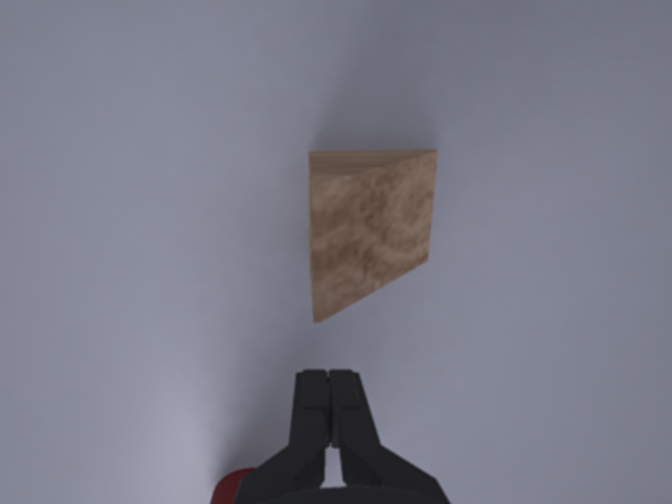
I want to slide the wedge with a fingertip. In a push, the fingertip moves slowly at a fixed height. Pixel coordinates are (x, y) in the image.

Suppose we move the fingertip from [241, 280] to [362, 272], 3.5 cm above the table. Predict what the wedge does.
It slides, and turns counterclockwise by about 25° (seen from above).
